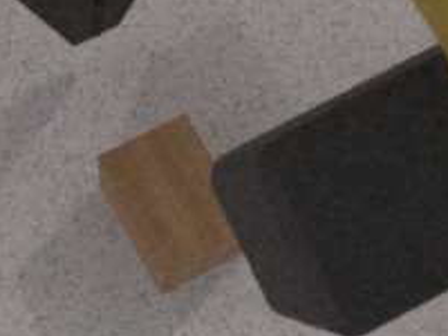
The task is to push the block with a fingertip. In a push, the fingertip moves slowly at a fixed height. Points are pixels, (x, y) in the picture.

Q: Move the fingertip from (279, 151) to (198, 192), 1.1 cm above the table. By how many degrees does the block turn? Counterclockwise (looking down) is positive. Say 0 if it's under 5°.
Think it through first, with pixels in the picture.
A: In the picture, it goes mostly left.
The center of mass is at (172, 206).
The push's line passes through the center of mass.
Pushing left, through the center of mass, slides it with almost no turn.
Answer: 0
